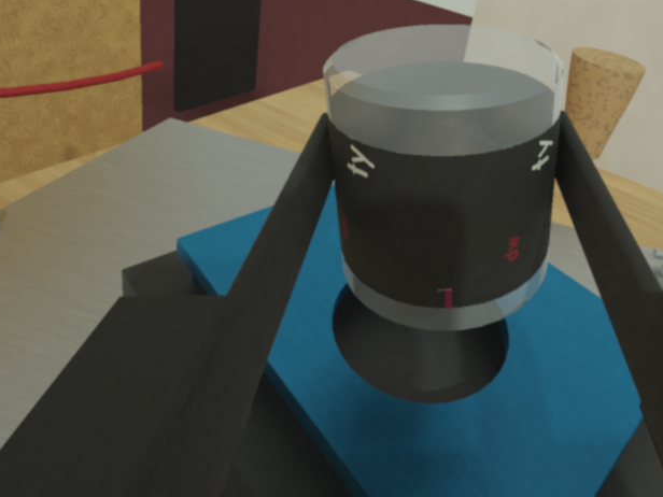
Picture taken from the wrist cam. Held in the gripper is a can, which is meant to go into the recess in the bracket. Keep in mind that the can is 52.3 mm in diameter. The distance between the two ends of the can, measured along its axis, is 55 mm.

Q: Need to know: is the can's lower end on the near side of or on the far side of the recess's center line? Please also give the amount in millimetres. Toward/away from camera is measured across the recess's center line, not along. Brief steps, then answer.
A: Bottom at (445,254), recess at (422,318)
Gap along the axis ≈ 32.1 mm
Pushed straight in, it lands at (423,345)
Its miss has a component of 24.9 px to the near side
Scale that way ≈ 2.75 px/mm
Offset = 24.9 / 2.75 = 9.1 mm
So: near side, 9.1 mm

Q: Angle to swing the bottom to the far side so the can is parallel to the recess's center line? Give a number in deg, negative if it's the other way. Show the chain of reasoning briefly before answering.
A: If it were straight, the can would be seen about 52° from end-on
It's seen about 50° from end-on
Its rear end leans 52 - 50 = 2° to the near side, so its bottom points to the far side
So: -2

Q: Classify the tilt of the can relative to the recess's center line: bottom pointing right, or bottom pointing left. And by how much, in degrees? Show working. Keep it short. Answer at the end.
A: Bottom at (445,254)
50 mm back along its center line: (443,75)
If it were straight, that would be at (486,77)
The difference has a component of 42.0 px left
At about 4.42 px/mm, that's 42.0 / 4.42 = 9.5 mm
Its rear end leans asin(9.5 / 50) = 11° that way, so its bottom points right
So: right, 11 degrees

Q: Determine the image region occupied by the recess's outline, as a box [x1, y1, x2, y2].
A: [332, 257, 508, 403]

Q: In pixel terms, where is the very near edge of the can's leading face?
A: (429,329)
